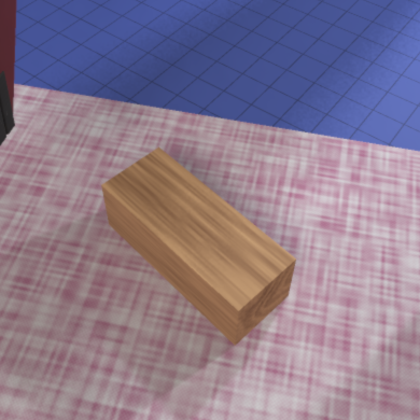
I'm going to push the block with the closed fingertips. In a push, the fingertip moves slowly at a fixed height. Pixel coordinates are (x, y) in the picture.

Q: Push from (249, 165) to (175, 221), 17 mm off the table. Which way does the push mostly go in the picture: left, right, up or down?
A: left

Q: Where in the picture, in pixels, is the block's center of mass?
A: (194, 240)

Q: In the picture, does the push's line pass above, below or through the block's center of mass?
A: Above it

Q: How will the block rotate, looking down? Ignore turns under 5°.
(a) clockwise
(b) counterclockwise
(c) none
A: b
